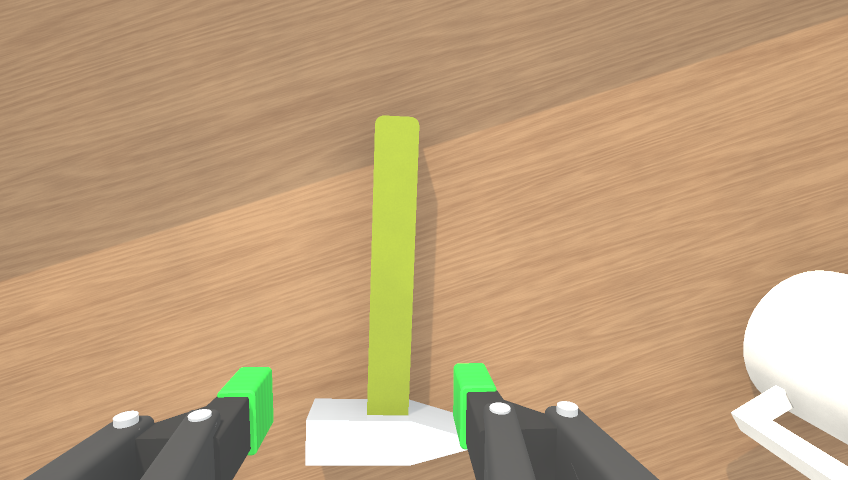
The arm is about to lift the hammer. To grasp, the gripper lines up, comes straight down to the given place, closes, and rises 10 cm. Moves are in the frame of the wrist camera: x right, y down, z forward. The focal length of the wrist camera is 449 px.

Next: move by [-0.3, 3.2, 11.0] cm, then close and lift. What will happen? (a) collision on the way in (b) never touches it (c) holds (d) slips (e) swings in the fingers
c
